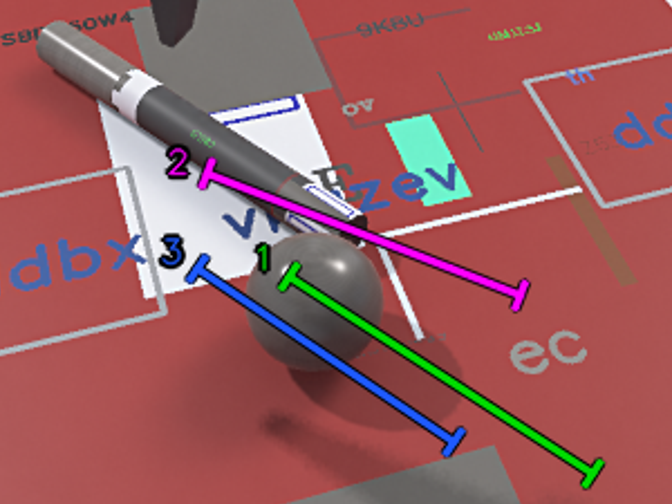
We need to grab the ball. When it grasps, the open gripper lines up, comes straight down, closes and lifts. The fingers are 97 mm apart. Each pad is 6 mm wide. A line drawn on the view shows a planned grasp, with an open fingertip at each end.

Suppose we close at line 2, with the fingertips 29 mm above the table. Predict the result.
The fingers miss it, and close on air.
